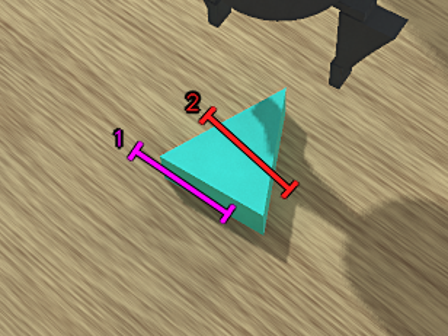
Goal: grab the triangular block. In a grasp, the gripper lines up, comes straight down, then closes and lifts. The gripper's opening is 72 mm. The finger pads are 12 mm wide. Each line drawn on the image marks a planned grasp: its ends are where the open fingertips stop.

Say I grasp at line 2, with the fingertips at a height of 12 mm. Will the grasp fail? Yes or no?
No
